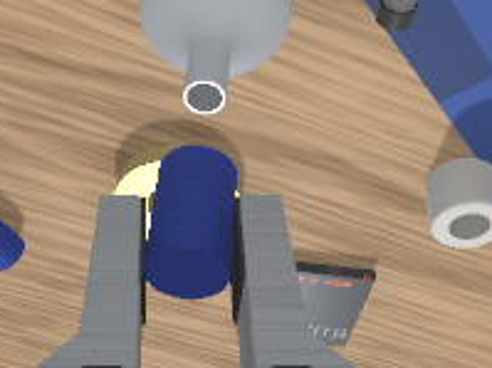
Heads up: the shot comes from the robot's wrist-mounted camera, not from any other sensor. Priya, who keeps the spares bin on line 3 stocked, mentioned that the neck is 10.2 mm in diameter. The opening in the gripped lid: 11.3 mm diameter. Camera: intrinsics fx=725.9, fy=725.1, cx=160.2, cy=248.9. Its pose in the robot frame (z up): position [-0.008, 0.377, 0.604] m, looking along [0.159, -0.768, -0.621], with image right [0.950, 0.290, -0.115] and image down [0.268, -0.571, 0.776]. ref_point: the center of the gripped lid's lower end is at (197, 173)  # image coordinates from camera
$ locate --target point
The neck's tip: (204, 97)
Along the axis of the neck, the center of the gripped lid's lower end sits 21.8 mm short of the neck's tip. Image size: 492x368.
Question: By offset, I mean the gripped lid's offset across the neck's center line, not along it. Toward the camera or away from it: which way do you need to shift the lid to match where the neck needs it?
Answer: Toward
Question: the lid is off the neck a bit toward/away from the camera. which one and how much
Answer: away, 2.7 mm
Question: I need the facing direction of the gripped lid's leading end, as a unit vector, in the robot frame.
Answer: [-0.01, 0.02, -1.00]
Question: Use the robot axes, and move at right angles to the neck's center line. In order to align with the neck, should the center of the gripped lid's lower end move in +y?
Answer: yes
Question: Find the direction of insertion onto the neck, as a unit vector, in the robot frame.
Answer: [0.00, 0.00, -1.00]
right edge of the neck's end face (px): (226, 100)
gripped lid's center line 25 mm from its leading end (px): (187, 266)
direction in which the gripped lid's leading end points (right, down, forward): [0.11, -0.79, 0.61]
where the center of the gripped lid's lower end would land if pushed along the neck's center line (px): (205, 107)
